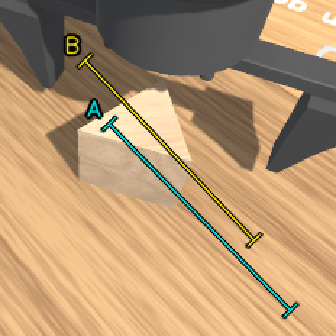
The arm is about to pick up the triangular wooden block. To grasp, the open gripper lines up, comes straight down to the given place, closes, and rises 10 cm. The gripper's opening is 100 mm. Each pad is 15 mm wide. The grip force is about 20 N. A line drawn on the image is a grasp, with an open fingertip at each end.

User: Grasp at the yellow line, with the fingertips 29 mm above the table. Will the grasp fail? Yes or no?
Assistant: No
